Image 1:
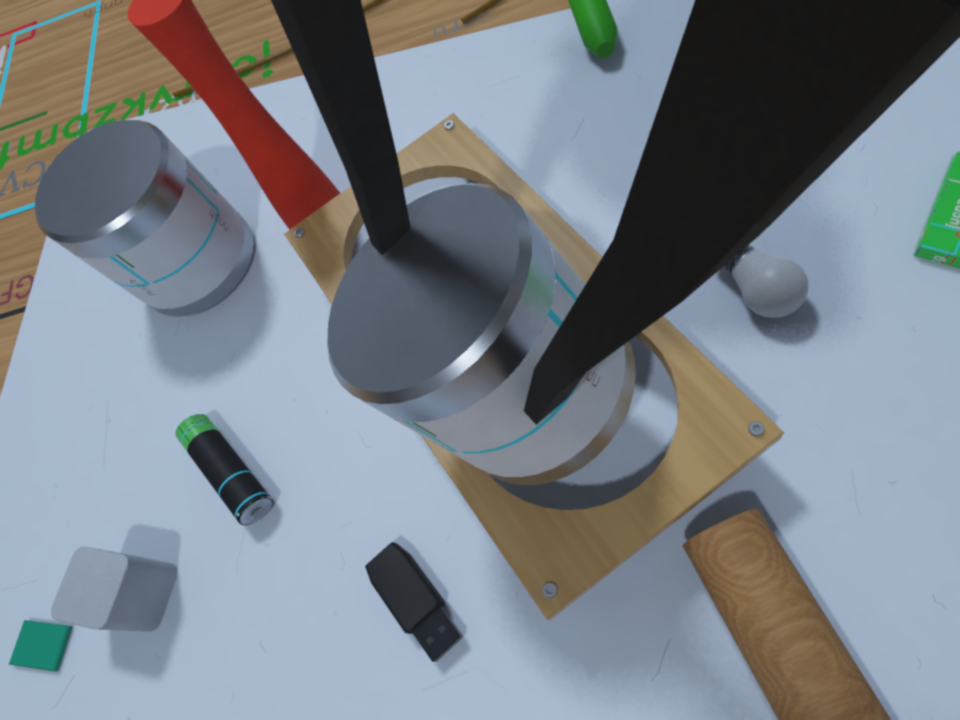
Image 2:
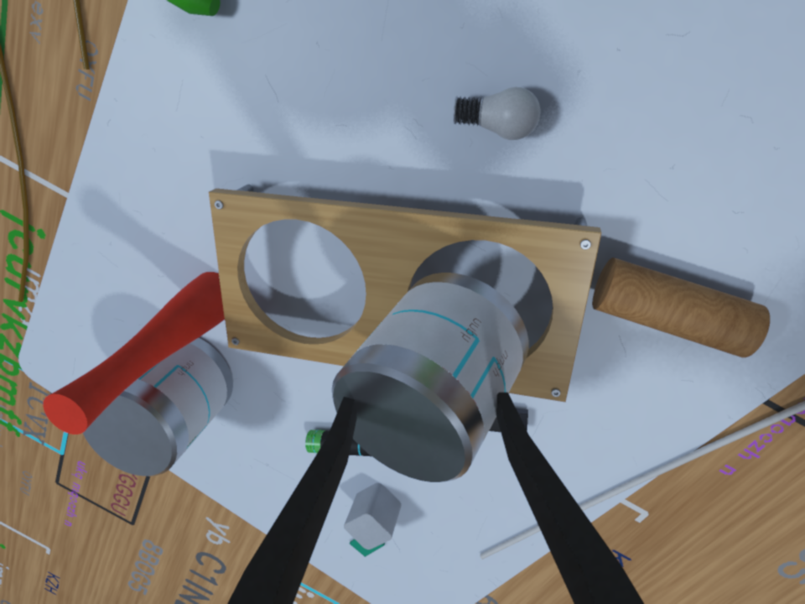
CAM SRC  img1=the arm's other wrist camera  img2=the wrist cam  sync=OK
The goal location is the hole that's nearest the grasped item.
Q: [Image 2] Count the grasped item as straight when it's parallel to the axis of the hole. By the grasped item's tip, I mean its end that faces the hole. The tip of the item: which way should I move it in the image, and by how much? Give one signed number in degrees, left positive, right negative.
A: 14°

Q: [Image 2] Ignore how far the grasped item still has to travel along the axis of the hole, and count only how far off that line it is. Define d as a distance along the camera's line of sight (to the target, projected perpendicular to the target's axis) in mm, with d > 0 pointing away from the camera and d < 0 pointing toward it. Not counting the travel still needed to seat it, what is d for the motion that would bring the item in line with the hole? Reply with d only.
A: -5.1

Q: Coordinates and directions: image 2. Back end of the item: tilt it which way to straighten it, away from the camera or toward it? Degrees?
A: Toward the camera, 15°

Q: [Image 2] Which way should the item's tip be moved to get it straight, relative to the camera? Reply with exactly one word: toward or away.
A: away

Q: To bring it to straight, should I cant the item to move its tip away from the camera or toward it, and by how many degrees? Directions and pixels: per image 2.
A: Tip away from the camera, 15°

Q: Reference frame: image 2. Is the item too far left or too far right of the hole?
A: left

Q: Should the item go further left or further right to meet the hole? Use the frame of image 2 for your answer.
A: right

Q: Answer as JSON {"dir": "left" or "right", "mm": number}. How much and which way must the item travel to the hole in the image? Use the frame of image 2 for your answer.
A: {"dir": "right", "mm": 3.5}
